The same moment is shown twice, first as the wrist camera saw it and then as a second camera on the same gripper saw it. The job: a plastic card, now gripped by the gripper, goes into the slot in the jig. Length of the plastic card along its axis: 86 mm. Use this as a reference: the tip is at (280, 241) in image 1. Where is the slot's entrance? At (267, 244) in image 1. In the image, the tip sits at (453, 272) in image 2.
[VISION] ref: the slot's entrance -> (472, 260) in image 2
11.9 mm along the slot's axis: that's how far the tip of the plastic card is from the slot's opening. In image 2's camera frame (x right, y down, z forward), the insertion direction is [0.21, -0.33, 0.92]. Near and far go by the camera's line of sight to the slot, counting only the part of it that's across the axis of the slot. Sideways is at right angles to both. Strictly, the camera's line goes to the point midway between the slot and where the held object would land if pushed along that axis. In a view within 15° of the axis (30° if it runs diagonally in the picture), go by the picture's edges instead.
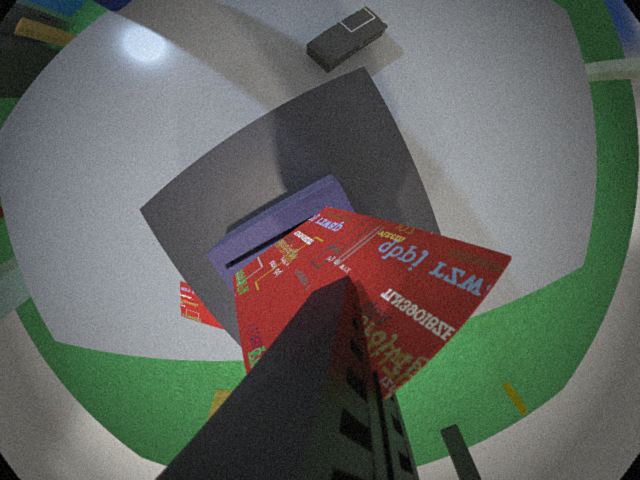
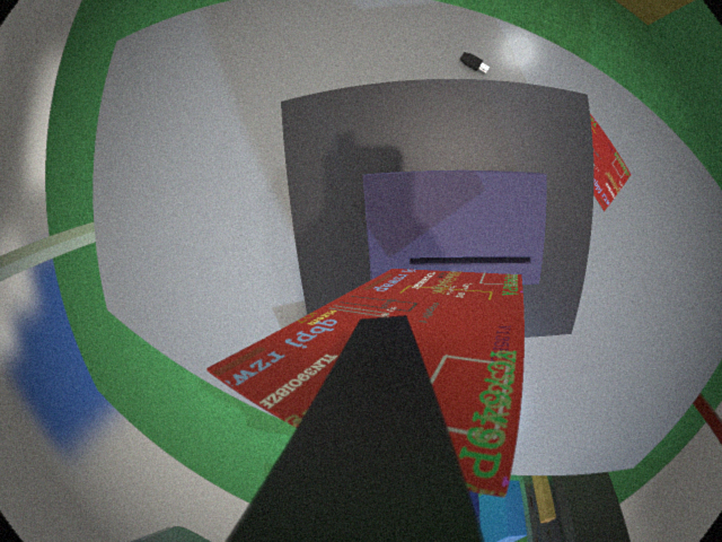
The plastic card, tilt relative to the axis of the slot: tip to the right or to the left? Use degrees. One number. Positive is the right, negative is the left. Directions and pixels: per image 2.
15
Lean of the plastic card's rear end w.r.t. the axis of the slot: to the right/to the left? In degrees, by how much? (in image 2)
left, 15°
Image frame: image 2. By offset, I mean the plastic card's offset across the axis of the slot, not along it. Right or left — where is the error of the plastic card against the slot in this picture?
Left
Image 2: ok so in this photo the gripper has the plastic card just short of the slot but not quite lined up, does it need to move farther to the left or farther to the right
farther to the right
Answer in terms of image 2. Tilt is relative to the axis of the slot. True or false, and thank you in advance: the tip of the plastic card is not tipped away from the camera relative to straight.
False
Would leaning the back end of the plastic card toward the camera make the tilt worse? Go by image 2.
Yes
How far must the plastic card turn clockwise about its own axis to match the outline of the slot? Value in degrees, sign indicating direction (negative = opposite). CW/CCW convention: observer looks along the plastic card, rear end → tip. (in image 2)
2
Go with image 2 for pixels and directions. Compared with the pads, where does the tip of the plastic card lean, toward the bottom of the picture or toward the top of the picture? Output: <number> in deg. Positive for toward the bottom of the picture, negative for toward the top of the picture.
7
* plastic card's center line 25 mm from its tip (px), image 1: (295, 256)
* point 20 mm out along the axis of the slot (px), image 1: (260, 259)
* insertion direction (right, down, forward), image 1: [-0.04, -0.32, 0.95]
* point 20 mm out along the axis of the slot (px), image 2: (482, 276)
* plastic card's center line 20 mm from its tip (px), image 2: (440, 287)
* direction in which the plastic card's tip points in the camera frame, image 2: [0.52, -0.24, 0.82]
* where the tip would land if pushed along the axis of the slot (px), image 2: (450, 263)
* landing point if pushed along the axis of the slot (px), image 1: (283, 233)
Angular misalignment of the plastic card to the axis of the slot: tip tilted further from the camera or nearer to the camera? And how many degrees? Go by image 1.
further, 13°
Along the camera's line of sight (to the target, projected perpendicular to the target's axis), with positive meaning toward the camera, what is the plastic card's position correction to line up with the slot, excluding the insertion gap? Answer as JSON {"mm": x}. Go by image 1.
{"mm": -9}
